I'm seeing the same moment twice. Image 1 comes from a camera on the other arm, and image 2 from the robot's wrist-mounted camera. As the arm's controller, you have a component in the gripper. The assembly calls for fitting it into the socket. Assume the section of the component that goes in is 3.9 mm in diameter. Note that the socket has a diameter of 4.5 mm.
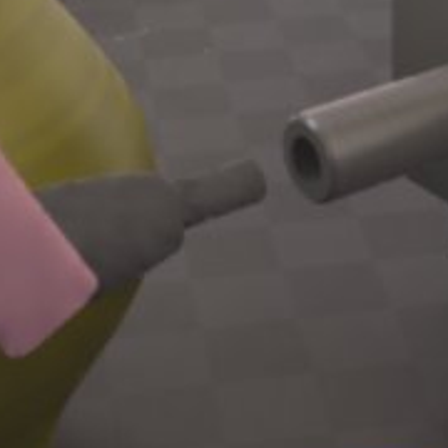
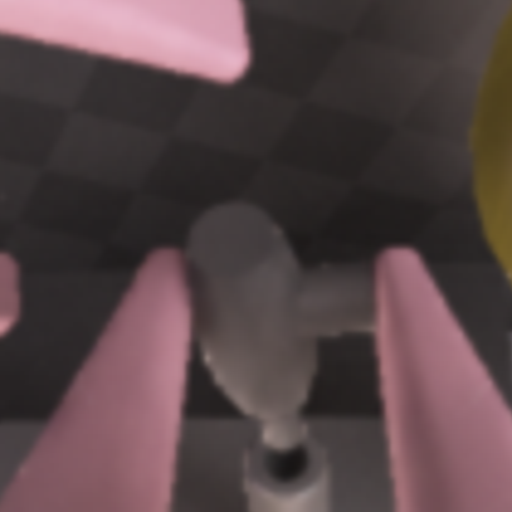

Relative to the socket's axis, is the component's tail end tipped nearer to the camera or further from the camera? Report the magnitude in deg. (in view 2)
2° nearer
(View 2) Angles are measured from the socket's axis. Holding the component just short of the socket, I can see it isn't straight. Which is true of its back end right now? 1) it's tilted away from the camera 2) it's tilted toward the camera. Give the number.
2
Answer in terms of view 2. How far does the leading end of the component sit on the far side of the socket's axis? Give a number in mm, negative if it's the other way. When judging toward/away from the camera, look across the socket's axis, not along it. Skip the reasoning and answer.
0
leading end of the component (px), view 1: [252, 180]
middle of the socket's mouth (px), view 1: [306, 160]
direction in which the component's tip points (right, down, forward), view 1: [0.80, -0.31, 0.52]
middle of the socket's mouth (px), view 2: [286, 460]
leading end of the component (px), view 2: [283, 431]
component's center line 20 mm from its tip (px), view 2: [255, 326]
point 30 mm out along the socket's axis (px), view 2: [273, 288]
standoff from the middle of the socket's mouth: 5 mm
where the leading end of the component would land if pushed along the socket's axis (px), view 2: [286, 459]
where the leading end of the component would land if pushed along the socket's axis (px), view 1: [306, 162]
